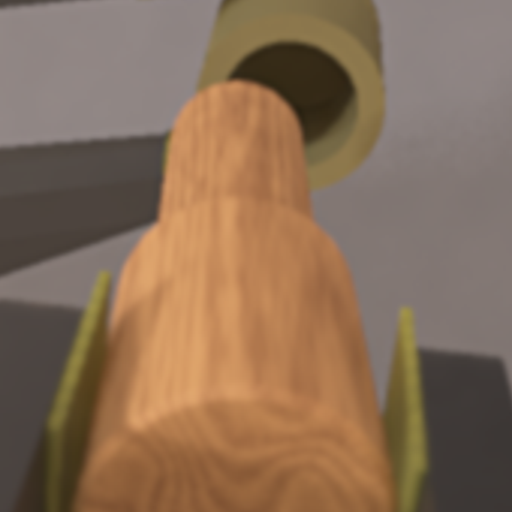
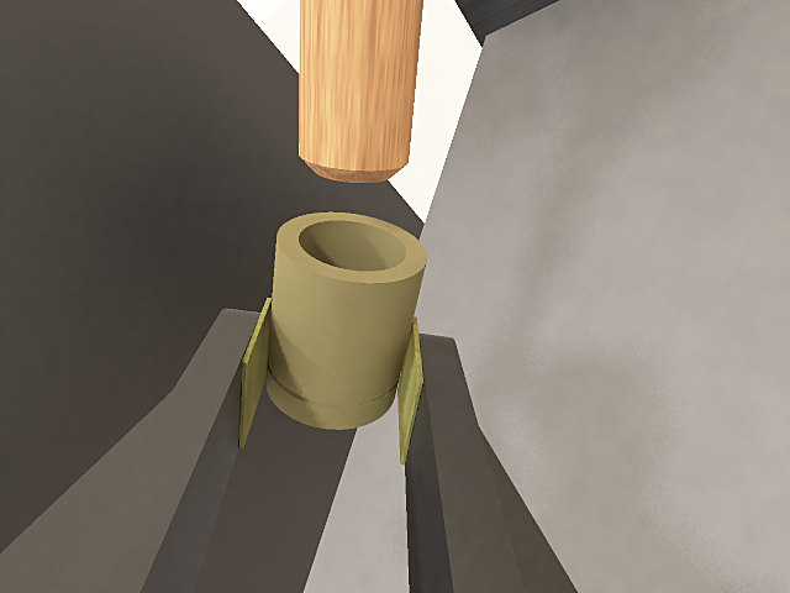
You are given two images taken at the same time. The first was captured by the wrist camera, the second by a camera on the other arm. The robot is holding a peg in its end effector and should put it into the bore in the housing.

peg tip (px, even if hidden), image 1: [236, 139]
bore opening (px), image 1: [290, 106]
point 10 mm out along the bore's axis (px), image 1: [286, 144]
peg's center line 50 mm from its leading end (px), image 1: [237, 378]
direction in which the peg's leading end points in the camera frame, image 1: [-0.08, -0.38, 0.92]
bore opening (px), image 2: [353, 244]
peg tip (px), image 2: [353, 172]
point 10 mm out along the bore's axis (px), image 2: [364, 169]
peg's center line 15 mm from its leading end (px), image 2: [360, 23]
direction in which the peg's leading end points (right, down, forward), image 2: [-0.08, 0.89, 0.44]
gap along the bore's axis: 11.0 mm
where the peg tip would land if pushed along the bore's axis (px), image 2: [341, 258]
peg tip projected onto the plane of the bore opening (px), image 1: [244, 98]

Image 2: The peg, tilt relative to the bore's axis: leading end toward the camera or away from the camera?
toward

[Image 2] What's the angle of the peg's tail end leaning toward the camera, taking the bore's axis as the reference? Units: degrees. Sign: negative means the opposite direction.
-5

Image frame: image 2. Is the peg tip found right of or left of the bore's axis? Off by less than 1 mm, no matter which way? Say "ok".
left

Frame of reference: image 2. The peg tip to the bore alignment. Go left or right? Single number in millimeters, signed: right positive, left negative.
1.2

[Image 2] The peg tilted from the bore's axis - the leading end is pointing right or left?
right

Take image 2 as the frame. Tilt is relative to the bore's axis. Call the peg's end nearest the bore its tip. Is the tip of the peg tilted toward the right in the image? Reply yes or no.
yes

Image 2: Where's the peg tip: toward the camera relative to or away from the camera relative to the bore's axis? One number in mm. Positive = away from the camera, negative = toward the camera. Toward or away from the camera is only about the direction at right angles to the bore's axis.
-4.5

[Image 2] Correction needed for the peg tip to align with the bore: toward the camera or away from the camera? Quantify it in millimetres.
away, 4.5 mm
